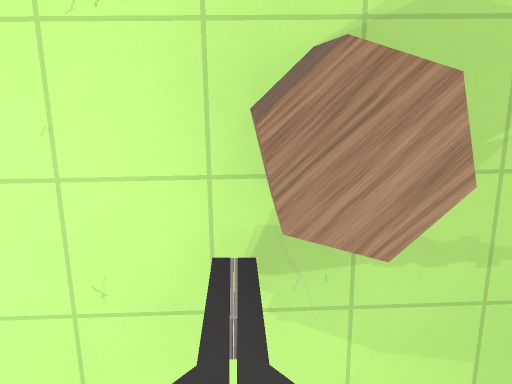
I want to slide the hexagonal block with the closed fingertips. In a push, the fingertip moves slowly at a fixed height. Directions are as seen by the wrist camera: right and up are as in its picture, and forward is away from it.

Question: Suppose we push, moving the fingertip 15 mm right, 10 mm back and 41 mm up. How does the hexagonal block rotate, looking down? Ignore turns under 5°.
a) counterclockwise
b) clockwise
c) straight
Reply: b

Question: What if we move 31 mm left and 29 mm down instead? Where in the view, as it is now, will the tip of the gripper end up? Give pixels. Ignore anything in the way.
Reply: (125, 380)
